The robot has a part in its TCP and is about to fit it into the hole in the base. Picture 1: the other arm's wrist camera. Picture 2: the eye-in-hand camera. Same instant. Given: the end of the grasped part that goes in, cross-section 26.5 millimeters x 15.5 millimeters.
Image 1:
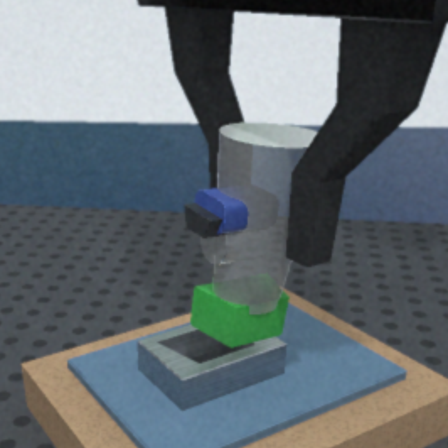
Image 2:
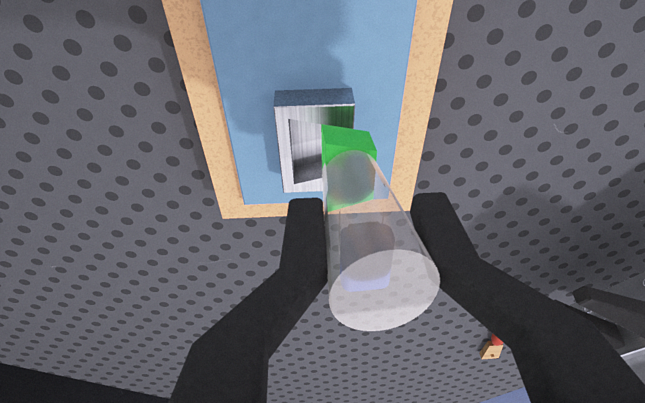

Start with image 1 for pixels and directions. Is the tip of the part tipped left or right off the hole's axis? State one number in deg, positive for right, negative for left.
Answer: -6.3

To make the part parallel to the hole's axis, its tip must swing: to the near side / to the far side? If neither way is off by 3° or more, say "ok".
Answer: ok

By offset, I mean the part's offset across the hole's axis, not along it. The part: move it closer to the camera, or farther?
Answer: Farther

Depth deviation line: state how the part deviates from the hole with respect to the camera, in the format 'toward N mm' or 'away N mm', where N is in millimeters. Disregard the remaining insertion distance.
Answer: toward 5.3 mm

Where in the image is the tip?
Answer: (240, 329)

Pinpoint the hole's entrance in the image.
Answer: (211, 341)

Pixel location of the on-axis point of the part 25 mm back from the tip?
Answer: (253, 252)

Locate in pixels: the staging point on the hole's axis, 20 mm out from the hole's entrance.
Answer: (212, 283)

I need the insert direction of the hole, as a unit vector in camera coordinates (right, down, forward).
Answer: [0.03, 0.88, 0.47]

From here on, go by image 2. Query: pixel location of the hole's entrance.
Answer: (315, 153)

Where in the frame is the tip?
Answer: (344, 155)

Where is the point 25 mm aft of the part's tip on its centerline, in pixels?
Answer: (357, 202)

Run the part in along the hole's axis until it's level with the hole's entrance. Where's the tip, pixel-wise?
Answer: (342, 142)

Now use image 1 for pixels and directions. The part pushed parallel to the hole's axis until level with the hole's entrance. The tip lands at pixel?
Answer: (239, 351)

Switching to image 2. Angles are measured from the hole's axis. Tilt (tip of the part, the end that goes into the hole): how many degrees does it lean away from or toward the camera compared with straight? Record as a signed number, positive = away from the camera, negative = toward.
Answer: 4.6°

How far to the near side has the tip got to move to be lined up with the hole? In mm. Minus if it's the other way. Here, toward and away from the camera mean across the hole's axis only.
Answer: -3.2
